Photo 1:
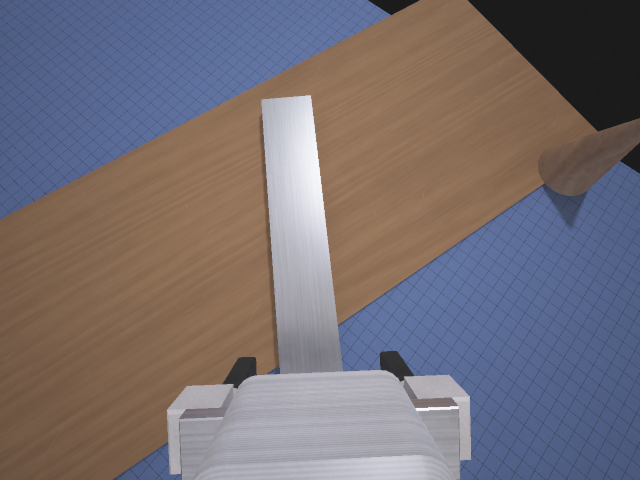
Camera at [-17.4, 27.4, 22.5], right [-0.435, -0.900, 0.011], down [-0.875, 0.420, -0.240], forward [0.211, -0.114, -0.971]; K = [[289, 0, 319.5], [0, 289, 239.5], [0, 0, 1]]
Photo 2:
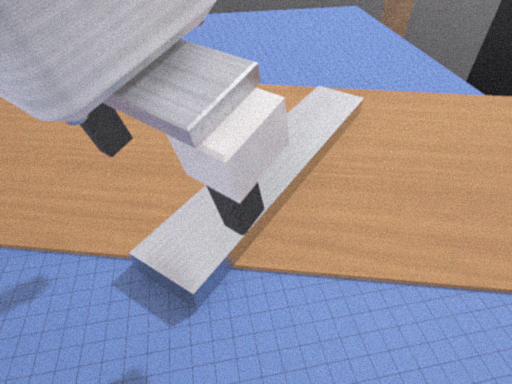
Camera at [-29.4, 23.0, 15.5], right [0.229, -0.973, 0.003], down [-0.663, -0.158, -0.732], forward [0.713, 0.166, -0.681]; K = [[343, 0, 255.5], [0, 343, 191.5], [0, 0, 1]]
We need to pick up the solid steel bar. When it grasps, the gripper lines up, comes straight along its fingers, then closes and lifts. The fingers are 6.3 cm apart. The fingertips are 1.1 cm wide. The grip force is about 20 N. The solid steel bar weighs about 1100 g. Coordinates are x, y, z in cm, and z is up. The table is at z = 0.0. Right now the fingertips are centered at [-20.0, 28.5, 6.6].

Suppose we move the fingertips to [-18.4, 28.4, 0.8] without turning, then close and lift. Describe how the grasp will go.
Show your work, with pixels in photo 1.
Open fingertips: [266, 331] and [354, 327]
Their height above the table: 0.8 cm
Way in: clear.
The fingers overlap it by 0.8 cm from their tips.
Width at the pads: 4.3 cm
Once gripped, the pads press on it about 5° from head-on.
Weight: about 1100 g
Center of mass: [298, 223]
That's more twist than the pads can resist.
Answer: It swings in the fingers, since they grip too far from its center of mass.
